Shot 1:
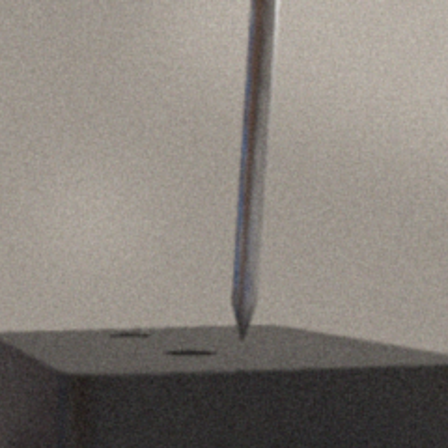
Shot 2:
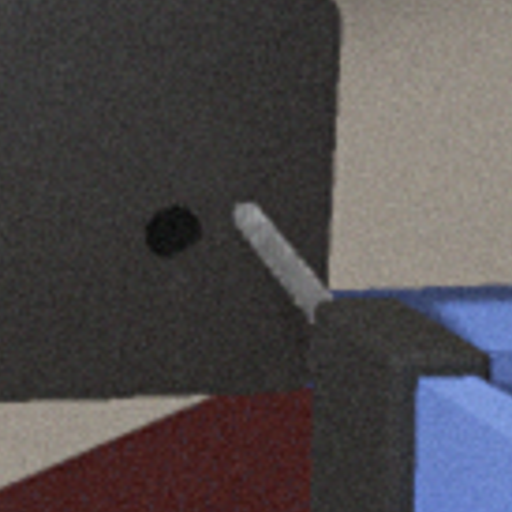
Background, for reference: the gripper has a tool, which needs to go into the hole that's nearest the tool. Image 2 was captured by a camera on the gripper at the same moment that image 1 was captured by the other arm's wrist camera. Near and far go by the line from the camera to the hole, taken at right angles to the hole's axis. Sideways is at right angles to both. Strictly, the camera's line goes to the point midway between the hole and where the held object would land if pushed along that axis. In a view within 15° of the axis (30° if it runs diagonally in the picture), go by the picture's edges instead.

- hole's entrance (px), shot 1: [190, 353]
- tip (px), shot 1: [242, 340]
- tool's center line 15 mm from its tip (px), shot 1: [253, 172]
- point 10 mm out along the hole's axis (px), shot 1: [195, 248]
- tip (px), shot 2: [237, 205]
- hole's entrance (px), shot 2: [173, 233]
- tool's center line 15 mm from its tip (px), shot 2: [278, 255]
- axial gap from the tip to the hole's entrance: 1.6 mm
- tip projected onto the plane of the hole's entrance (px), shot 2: [233, 200]
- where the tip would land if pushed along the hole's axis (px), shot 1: [241, 357]
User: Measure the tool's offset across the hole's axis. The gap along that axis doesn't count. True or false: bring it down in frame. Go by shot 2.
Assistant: True
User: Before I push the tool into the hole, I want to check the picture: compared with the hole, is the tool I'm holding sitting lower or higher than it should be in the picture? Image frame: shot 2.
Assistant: higher
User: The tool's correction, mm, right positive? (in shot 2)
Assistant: -5.1 mm
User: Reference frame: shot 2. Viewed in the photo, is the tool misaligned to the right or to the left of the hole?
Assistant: Right
